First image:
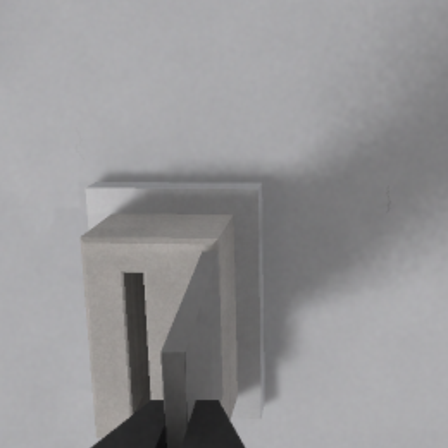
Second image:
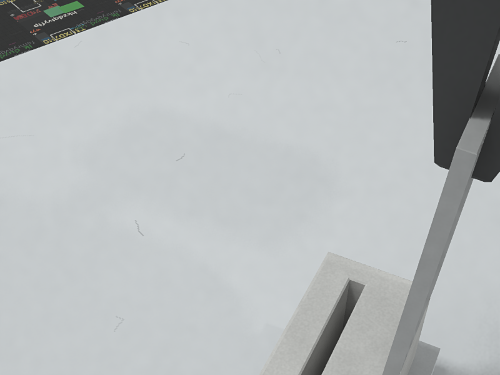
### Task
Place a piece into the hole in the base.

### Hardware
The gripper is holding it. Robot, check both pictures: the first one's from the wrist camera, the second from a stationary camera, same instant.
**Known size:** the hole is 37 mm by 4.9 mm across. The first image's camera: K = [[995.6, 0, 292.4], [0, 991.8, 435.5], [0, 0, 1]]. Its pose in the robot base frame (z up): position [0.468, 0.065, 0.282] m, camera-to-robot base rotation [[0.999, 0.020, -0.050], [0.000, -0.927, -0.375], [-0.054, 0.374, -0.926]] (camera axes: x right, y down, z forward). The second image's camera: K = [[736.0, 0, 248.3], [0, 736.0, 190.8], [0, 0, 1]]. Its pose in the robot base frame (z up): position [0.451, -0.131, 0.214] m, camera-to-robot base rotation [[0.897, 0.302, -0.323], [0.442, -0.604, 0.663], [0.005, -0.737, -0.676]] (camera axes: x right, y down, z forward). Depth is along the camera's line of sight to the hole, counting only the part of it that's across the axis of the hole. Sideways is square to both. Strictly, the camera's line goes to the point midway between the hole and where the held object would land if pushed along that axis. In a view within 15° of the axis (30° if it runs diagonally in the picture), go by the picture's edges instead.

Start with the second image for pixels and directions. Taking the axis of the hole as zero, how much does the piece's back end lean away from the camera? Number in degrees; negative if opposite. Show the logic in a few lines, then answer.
Tip at (408, 332)
50 mm back along its center line: (452, 204)
If it were straight, that would be at (441, 199)
The difference has a component of 2.0 px nearer to the camera
At about 2.9 px/mm, that's 2.0 / 2.9 = 0.7 mm
Its back end leans asin(0.7 / 50) = 1° that way, so its tip points further from the camera
=> -1
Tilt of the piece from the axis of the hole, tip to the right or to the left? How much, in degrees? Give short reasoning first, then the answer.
Tip at (408, 332)
50 mm back along its center line: (452, 204)
If it were straight, that would be at (441, 199)
The difference has a component of 11.8 px to the right
At about 4.51 px/mm, that's 11.8 / 4.51 = 2.6 mm
Its back end leans asin(2.6 / 50) = 3° that way, so its tip points to the left
=> 3° left
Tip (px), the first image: (212, 324)
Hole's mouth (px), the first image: (137, 346)
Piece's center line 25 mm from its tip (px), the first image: (204, 355)
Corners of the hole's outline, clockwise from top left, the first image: (123, 272), (143, 273), (151, 416), (132, 415)
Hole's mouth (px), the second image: (334, 326)
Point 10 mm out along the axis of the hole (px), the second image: (338, 303)
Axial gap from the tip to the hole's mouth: 1.4 mm
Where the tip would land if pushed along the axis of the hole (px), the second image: (407, 335)
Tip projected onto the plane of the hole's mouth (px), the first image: (213, 323)
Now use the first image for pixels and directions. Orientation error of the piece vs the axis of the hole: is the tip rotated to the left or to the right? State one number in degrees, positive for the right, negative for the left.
-3
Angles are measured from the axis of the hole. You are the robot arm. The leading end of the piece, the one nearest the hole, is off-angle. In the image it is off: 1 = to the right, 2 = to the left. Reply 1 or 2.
2
